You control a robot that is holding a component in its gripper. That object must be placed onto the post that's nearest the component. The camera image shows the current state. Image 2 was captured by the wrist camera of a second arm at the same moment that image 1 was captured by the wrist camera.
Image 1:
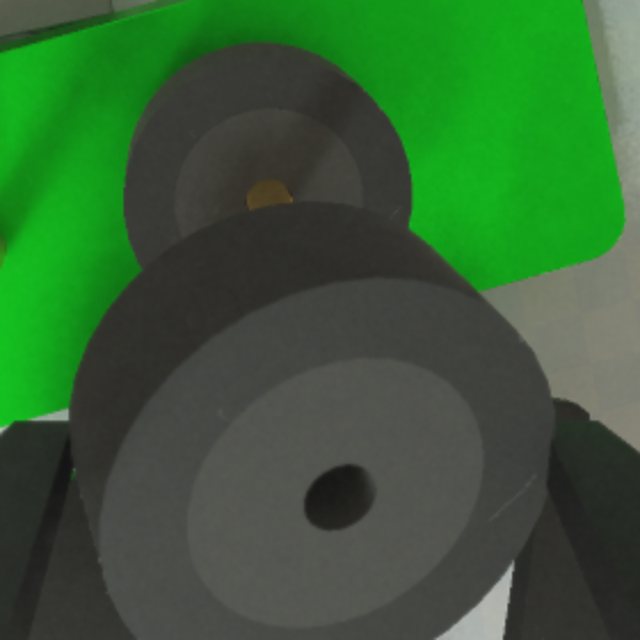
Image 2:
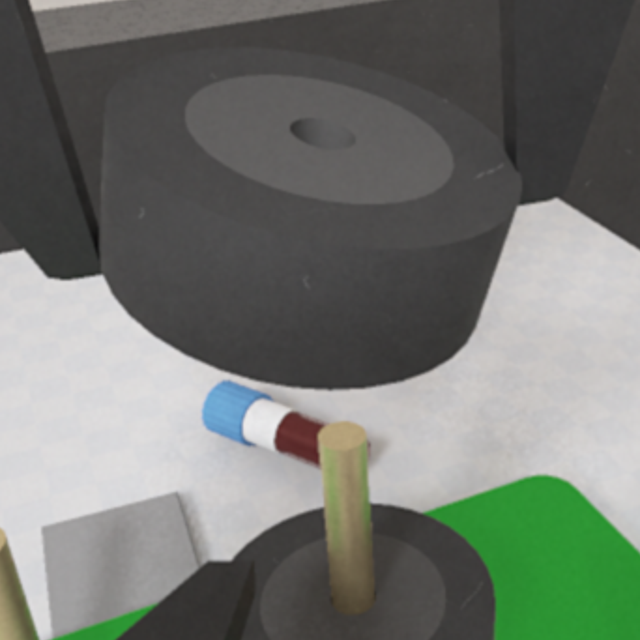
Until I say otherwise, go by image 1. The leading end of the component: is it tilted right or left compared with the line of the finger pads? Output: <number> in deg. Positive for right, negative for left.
-17
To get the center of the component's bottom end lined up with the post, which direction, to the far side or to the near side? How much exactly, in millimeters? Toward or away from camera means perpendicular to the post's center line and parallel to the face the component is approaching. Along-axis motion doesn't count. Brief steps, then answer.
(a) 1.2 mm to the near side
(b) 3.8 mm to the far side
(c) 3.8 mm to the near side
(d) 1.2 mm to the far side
Image 1: leading end at (279, 395), post at (291, 267)
Image 2: leading end at (297, 269), post at (342, 435)
Let g be the gap along the axis, d the offset away from image 1's camera, and s the offset to the right in image 1
s ≈ -6.3 mm
In image 1 it looks 14.4 mm out along the axis: 0.33 g + 0.94 d + 0.05 s = 14.4
In image 2 it looks 23.5 mm out along the axis: 0.8 g - 0.56 d + 0.2 s = 23.5
Solving: g = 33.6 mm, d = 3.8 mm
Final answer: c
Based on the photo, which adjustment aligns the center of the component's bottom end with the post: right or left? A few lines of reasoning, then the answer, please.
Leading end at (279, 395), post at (291, 267)
Gap along the axis ≈ 33.6 mm
Pushed straight on, it lands at (257, 301)
Its miss has a component of 42.0 px left
Scale that way ≈ 6.64 px/mm
Offset = 42.0 / 6.64 = 6.3 mm
Final answer: right
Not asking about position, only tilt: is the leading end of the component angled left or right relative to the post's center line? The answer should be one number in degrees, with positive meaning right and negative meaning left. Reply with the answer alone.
-10
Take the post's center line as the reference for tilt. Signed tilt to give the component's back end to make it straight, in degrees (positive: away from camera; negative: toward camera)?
-11°
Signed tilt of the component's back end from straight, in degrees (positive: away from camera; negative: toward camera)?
+11°
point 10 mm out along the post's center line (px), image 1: (299, 289)
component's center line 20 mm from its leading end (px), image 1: (337, 493)
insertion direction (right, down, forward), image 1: [-0.08, -0.21, 0.97]
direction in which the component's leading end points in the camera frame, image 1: [-0.30, -0.34, 0.89]
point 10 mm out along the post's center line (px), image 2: (338, 384)
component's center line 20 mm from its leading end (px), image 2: (322, 139)
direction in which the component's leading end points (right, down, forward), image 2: [-0.23, 0.78, 0.58]
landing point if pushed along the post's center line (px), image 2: (314, 458)
